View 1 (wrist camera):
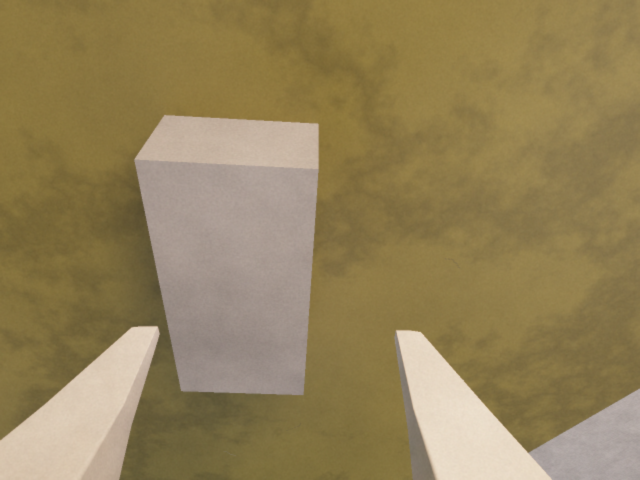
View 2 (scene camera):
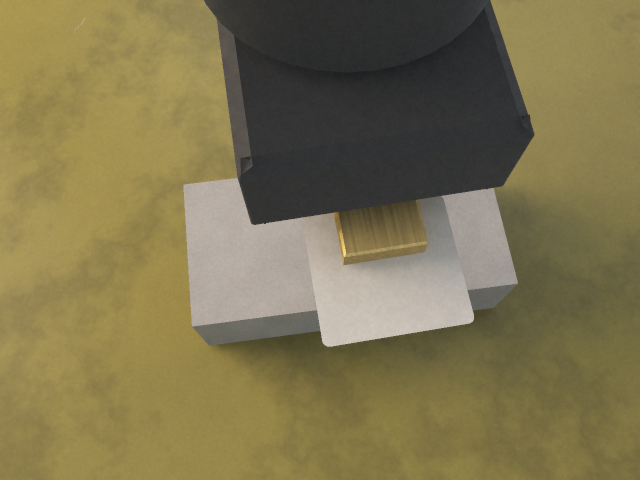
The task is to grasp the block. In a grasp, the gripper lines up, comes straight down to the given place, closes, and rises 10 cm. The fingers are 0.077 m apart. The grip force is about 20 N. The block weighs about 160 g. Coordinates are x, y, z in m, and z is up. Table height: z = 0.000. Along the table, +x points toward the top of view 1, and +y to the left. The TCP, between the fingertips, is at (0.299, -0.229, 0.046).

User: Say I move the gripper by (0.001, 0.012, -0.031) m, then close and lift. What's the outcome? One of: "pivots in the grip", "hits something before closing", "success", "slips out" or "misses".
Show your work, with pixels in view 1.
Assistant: Open fingertips: (147, 266) and (351, 270)
Their height above the table: 0.015 m
Way in: clear.
The fingers overlap it by 0.017 m from their tips.
Width at the pads: 0.050 m
Once gripped, the pads press on it head-on.
Weight: about 160 g
Center of mass: (242, 271), 0.001 m horizontally from the middle of where it's gripped
The pads can hold that.
Answer: success

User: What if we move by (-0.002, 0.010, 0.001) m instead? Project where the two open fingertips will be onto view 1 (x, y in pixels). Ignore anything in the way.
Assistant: (126, 338) and (363, 342)

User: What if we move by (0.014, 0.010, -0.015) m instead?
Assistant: (131, 265) and (362, 269)

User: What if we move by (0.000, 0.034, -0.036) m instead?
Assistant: (96, 259) and (295, 263)

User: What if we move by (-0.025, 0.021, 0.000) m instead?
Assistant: (114, 377) and (329, 380)
